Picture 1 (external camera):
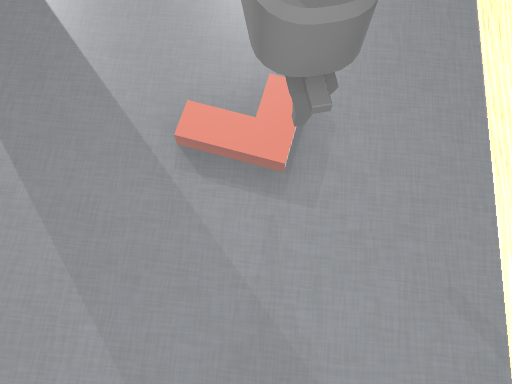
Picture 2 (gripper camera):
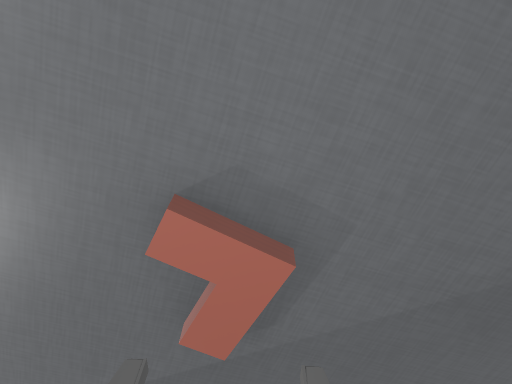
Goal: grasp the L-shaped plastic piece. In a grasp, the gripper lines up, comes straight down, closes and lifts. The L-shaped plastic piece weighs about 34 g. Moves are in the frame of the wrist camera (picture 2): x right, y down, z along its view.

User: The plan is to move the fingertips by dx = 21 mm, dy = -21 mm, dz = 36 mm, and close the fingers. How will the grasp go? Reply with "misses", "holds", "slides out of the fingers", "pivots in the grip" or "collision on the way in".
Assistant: misses

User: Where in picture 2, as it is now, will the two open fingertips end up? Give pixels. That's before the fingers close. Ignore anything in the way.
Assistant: (229, 266) and (340, 271)
